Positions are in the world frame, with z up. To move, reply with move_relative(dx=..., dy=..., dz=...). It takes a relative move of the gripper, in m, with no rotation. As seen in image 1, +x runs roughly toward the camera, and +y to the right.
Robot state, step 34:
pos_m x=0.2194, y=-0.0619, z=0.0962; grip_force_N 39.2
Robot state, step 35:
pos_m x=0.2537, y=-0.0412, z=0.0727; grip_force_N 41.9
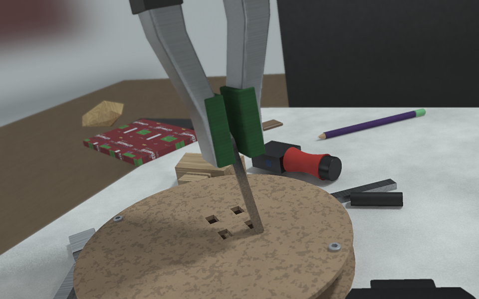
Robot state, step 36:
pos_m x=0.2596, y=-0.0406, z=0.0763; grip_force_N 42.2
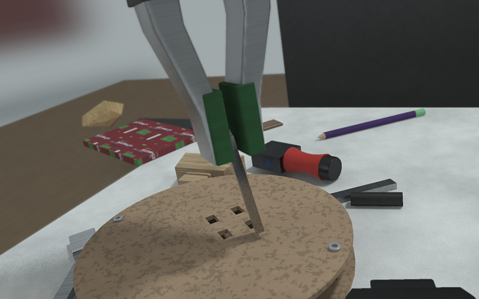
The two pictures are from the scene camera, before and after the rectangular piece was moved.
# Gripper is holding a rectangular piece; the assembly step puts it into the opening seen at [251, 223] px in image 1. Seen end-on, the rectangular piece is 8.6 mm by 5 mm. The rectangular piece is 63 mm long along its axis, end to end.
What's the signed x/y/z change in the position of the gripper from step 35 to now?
x=0.0059, y=0.0006, z=0.0036
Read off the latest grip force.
42.2 N
